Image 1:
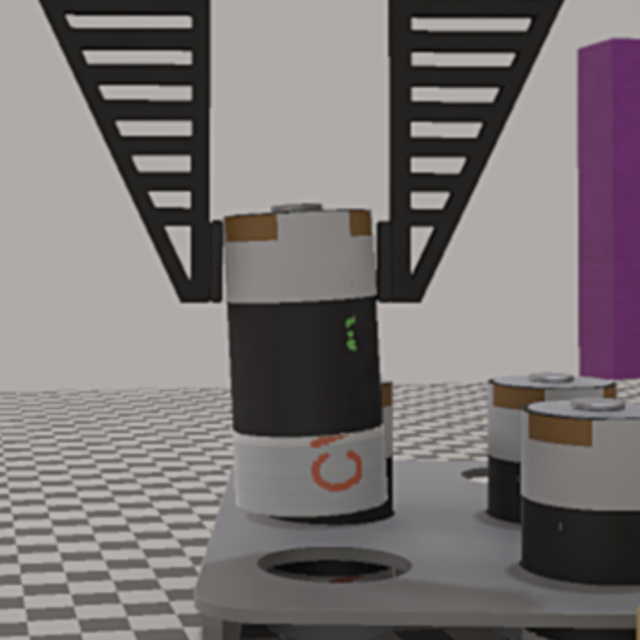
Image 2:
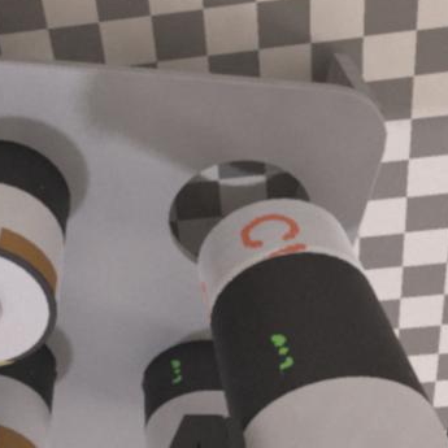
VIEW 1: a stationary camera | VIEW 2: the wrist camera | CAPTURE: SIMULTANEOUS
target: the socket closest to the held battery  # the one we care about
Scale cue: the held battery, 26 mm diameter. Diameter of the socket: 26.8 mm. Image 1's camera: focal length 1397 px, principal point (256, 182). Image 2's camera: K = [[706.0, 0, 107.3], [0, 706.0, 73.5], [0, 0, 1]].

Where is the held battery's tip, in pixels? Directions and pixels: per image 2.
(272, 257)
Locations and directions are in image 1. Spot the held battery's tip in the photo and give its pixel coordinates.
(311, 502)
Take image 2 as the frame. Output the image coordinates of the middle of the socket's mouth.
(239, 219)
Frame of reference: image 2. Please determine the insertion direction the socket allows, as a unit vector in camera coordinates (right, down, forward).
[0.02, -0.46, 0.89]
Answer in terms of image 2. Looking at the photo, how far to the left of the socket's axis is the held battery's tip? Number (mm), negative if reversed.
-3.9
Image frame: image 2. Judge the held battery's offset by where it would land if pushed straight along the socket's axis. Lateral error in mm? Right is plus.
3.9 mm
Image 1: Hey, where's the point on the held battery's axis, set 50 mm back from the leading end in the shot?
(297, 211)
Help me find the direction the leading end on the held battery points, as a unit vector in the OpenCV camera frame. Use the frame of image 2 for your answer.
[-0.04, -0.46, 0.89]
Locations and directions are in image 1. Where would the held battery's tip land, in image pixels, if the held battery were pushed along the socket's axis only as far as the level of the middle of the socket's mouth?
(311, 564)
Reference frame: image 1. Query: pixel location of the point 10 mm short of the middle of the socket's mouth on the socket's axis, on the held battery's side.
(334, 505)
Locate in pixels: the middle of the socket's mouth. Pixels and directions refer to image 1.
(334, 563)
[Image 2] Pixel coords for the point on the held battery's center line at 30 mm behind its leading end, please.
(325, 410)
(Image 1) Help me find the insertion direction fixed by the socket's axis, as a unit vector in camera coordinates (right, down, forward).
[0.00, 1.00, -0.04]
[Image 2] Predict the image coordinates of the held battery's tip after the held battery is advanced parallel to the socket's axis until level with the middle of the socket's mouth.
(261, 218)
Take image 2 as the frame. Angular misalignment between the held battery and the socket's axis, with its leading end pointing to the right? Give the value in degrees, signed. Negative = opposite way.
-3
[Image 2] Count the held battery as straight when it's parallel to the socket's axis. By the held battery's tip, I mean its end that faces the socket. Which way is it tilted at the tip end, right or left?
left
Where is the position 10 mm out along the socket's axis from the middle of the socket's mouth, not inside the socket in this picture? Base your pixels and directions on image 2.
(248, 256)
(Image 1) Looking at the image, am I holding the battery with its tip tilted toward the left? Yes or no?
No
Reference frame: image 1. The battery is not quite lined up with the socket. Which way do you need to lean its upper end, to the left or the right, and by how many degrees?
To the right, 3°
